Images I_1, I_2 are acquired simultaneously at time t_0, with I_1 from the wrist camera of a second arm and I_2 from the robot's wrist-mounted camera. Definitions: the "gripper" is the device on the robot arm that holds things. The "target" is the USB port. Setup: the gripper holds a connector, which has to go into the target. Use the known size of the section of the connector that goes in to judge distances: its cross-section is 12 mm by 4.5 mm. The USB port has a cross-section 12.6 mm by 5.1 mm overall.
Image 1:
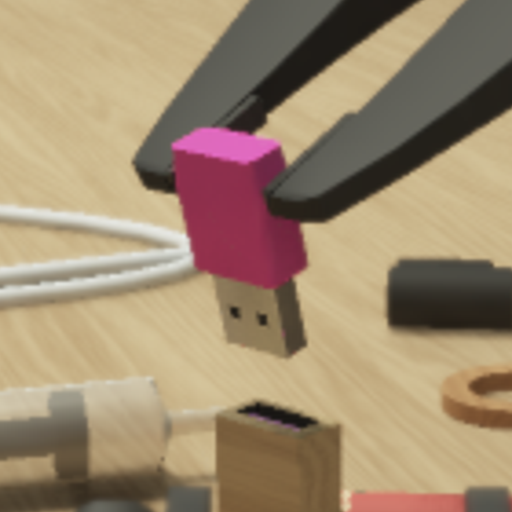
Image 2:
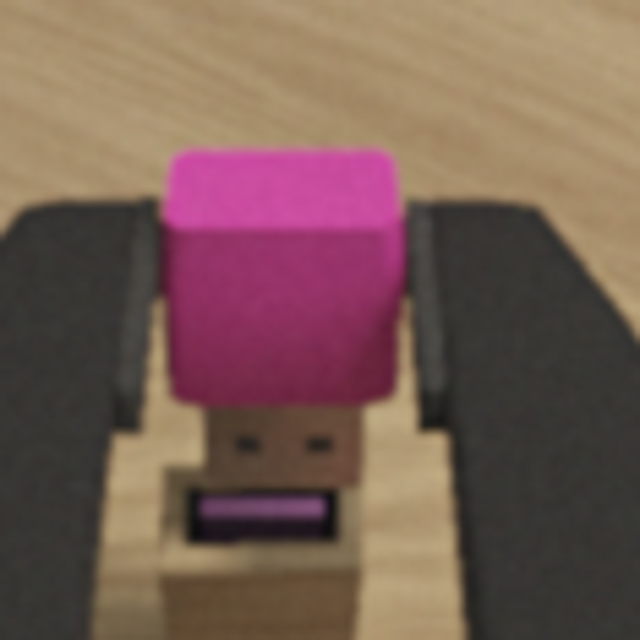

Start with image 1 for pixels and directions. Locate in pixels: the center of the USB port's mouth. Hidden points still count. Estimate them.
(277,416)

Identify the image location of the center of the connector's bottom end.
(266,344)

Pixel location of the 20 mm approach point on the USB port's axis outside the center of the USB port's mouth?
(274,279)

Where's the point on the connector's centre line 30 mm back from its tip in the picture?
(226,148)

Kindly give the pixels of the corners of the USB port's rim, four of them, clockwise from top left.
(233,411), (258,402), (322,421), (297,430)

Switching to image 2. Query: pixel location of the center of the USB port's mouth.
(262,514)

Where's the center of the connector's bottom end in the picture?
(284,465)

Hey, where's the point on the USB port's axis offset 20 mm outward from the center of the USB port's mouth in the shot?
(261,413)

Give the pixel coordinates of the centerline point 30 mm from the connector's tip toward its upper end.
(282,193)

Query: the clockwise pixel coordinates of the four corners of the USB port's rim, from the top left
(184,484), (341,482), (341,545), (181,547)

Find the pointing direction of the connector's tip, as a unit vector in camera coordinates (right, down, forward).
[-0.04, 0.79, 0.62]

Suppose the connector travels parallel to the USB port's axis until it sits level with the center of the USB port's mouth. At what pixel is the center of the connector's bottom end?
(284,514)

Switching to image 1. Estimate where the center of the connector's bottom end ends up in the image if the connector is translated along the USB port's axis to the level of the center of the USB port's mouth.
(268,413)

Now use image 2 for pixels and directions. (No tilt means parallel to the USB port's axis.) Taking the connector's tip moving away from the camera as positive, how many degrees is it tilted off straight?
-13.8°

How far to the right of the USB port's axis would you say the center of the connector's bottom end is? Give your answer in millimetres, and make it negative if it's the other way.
1.7

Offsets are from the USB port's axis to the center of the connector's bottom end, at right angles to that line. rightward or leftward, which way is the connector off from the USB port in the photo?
rightward

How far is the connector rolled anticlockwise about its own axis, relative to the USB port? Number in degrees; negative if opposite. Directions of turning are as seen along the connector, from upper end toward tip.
0.0

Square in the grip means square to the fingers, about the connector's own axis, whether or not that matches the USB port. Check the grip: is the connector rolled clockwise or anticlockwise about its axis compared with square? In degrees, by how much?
clockwise, 0.1°
